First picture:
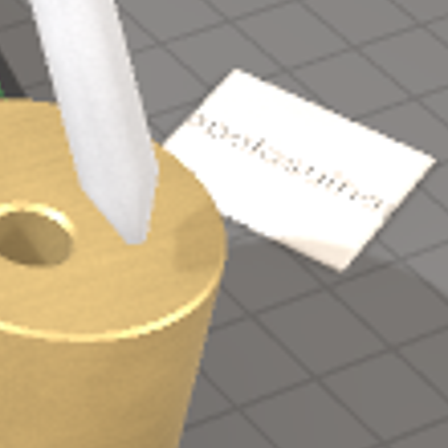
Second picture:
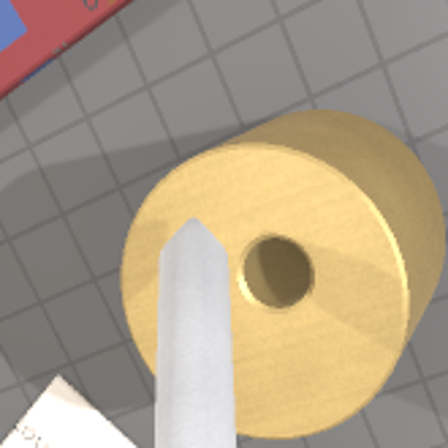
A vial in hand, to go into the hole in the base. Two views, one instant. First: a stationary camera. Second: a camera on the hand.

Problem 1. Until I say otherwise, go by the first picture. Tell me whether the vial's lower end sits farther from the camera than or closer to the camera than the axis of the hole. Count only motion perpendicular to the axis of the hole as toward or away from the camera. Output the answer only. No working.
closer

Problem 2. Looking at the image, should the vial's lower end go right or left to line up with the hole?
left

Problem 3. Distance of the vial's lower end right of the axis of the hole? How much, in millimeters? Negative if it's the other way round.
14.4

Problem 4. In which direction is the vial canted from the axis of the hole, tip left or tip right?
right

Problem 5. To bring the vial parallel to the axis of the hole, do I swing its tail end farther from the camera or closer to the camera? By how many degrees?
16 deg closer

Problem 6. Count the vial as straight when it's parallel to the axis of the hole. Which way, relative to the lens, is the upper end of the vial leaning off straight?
Away from the lens

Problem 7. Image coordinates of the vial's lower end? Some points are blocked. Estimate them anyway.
(136, 240)

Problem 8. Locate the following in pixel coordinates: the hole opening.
(30, 234)

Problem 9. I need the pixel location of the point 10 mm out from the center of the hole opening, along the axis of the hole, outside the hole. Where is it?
(41, 182)

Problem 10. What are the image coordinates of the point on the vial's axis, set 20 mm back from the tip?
(101, 111)

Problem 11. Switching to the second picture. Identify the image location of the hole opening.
(275, 274)

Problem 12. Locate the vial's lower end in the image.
(193, 224)

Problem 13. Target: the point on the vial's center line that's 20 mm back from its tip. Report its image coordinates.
(194, 303)

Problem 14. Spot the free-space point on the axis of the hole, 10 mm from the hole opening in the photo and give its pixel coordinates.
(259, 290)

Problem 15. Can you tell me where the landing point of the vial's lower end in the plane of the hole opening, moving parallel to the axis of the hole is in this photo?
(207, 215)

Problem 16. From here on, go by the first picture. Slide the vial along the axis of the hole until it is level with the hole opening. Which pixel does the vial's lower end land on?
(127, 278)
